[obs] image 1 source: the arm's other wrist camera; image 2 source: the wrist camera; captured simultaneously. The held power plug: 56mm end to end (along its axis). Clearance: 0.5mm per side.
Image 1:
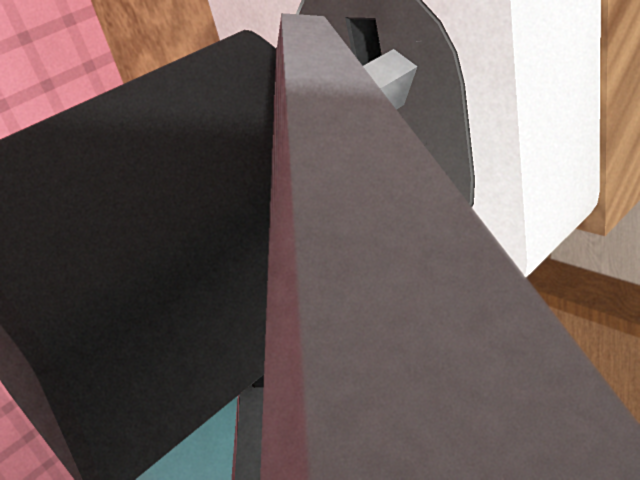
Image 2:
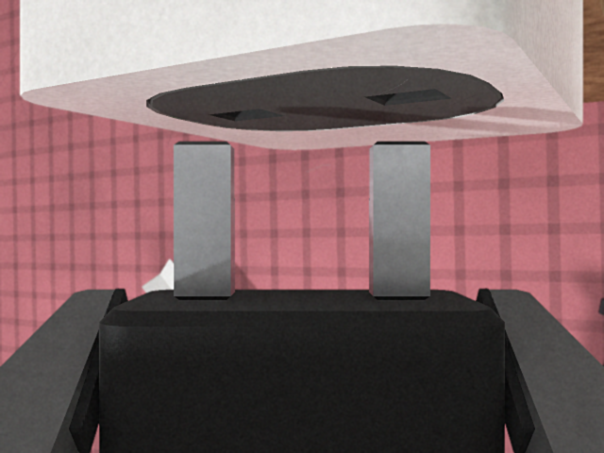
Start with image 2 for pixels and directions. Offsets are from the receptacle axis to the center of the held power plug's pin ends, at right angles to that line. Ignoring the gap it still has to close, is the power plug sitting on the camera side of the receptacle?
Yes

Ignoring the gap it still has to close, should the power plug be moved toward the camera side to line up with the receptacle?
No

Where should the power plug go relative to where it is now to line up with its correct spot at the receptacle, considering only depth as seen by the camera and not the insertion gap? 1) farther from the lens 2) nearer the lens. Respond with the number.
1

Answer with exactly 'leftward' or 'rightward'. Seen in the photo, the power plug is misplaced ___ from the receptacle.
leftward

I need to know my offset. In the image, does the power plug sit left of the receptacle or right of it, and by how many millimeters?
Left of it, 2 mm
